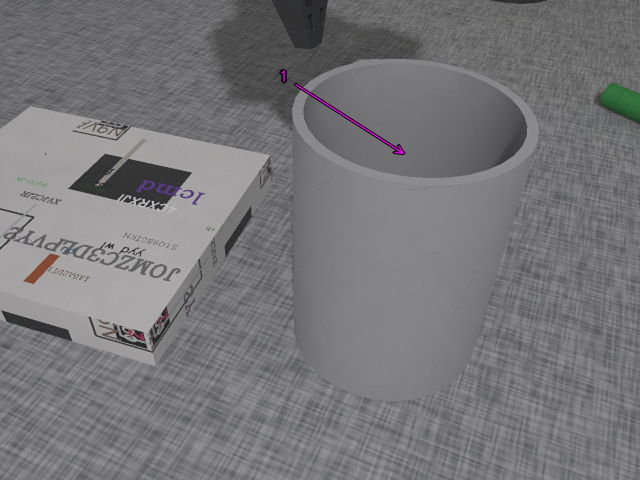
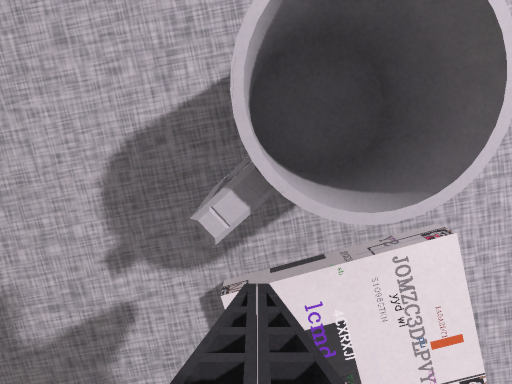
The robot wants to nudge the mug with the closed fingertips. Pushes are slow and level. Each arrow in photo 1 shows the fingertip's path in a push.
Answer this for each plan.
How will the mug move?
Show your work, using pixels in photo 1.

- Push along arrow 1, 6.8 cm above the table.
Center of mass: (390, 236)
Path: (295, 84) to (403, 153)
Looking along the push, its line passes 1.7 cm left of the center of mass.
Pushing on the left turns it clockwise.
Answer: It slides, and turns clockwise by about 15° (seen from above).
